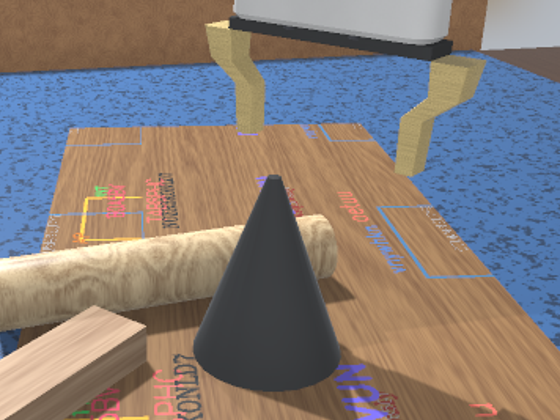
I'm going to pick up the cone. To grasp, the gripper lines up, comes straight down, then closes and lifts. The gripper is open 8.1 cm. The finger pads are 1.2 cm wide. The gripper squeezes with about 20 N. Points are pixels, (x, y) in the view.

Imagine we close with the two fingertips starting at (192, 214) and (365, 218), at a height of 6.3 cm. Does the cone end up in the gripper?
No
